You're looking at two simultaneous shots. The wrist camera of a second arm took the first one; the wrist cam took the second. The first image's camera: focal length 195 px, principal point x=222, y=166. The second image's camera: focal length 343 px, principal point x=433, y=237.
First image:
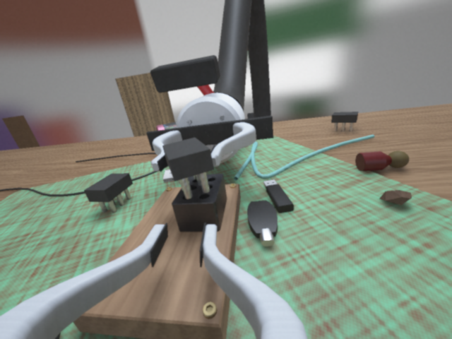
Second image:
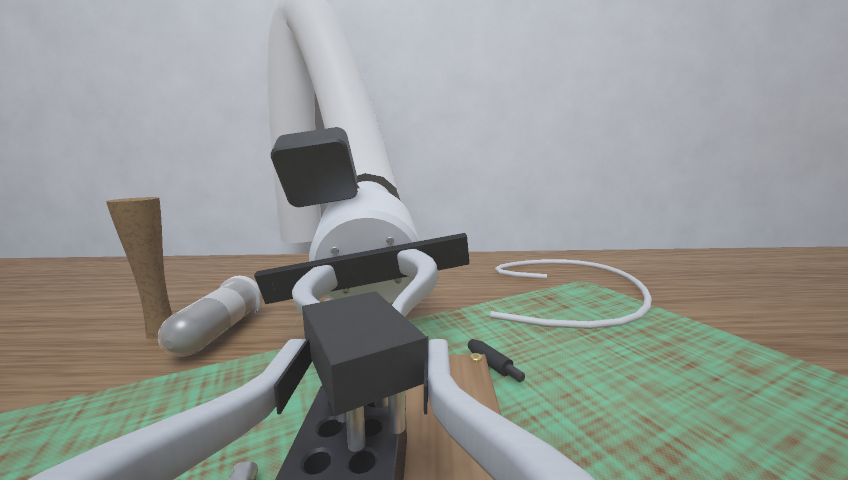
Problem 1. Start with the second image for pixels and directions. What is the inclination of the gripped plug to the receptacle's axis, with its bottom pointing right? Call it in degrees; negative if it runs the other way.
-0.9
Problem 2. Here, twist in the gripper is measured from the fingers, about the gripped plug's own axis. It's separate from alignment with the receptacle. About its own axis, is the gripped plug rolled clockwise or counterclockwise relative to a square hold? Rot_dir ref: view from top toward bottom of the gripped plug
counterclockwise
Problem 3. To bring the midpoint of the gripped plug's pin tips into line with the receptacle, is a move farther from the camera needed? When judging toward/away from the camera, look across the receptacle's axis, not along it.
no
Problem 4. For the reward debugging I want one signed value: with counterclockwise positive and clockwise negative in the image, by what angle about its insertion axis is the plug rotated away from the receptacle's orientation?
30.0°
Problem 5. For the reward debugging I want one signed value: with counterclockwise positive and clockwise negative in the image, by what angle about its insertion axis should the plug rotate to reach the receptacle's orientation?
-30.0°
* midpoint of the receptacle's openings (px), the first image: x=200, y=187
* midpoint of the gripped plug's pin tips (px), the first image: x=193, y=186
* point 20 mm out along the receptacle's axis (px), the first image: x=194, y=162
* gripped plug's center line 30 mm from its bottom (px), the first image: x=183, y=147
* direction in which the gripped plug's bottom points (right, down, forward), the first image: [0.15, 0.91, 0.39]
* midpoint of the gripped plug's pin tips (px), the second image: x=363, y=409
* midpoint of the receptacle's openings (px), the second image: x=350, y=425
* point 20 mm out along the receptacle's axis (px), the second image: x=345, y=366
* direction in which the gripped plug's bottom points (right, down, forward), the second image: [0.00, 0.97, 0.22]
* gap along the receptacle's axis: 3 mm
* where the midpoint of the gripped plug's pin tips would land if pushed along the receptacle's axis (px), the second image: x=364, y=416
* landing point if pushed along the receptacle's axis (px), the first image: x=194, y=189
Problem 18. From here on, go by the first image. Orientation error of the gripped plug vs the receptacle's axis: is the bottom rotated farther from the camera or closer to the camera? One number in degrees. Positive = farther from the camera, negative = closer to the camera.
-0.3
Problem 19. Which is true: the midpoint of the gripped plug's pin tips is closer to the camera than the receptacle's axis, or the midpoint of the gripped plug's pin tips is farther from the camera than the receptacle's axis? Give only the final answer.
closer
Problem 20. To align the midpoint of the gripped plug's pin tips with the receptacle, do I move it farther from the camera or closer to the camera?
farther
